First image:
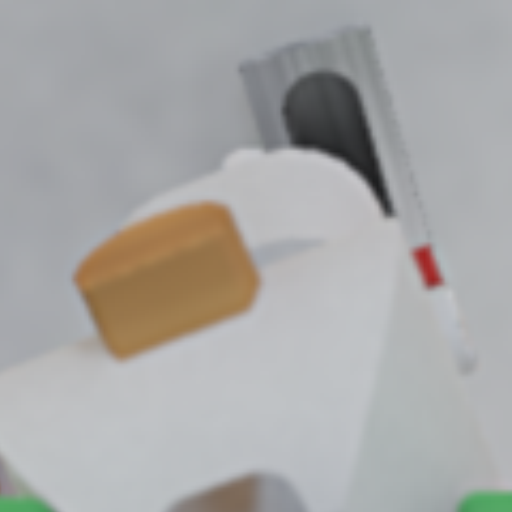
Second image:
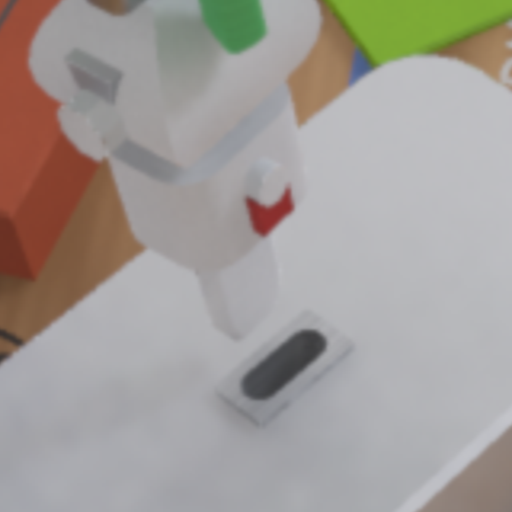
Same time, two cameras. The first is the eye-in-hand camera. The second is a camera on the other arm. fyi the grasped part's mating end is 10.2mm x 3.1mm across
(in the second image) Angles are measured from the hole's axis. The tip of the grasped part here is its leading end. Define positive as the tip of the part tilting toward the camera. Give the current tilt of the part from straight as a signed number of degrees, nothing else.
2
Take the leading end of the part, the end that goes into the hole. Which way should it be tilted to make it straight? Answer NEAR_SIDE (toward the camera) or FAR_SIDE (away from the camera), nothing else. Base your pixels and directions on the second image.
FAR_SIDE
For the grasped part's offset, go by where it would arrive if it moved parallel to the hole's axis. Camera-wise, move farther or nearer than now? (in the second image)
Nearer
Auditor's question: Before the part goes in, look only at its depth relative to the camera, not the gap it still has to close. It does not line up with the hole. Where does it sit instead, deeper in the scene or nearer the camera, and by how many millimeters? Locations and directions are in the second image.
Deeper in the scene, 4 mm
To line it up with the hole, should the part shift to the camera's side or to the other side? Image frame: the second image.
the camera's side
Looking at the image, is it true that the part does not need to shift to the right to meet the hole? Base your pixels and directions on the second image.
No
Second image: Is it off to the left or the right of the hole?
left
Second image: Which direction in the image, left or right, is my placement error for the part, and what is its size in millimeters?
Left, 2 mm
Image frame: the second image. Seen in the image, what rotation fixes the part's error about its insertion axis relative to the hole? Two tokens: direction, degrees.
clockwise 5
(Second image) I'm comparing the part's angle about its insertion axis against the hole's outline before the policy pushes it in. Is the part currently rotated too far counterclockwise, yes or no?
Yes.
